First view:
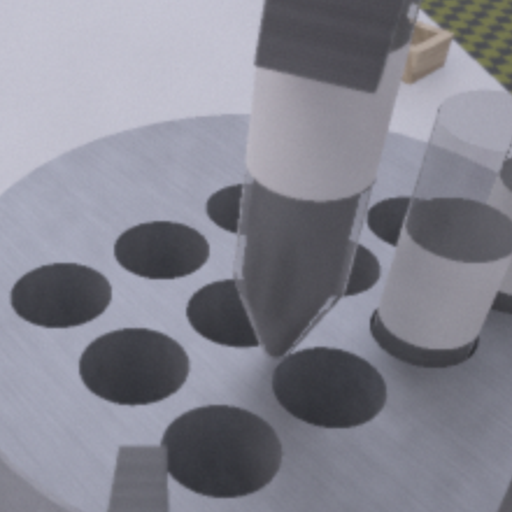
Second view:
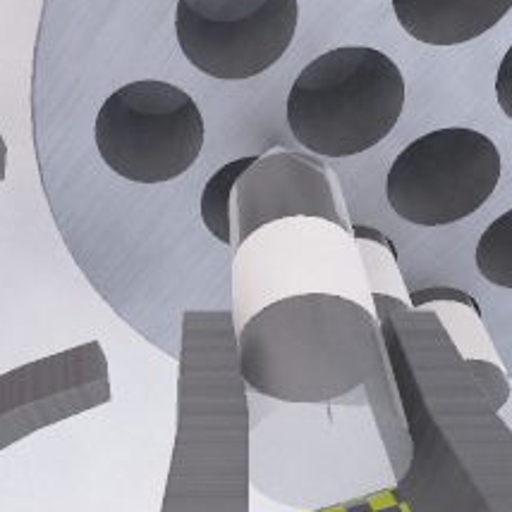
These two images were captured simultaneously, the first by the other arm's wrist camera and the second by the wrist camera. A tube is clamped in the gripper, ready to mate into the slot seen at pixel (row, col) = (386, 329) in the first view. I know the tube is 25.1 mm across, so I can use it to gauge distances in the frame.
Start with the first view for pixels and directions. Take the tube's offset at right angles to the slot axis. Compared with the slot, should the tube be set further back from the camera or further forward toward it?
Further forward
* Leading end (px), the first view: (275, 351)
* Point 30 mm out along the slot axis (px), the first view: (355, 284)
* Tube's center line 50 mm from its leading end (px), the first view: (311, 161)
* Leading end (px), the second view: (277, 158)
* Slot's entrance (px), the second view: (252, 204)
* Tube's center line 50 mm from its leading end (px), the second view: (295, 271)
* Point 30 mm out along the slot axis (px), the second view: (261, 266)
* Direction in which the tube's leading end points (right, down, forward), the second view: [0.09, -0.64, 0.76]
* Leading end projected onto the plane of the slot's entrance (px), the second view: (276, 153)
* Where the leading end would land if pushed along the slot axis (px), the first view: (274, 360)

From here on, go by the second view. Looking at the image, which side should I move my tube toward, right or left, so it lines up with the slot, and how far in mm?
Left, 8.0 mm

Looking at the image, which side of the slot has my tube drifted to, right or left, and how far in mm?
Right, 8.0 mm
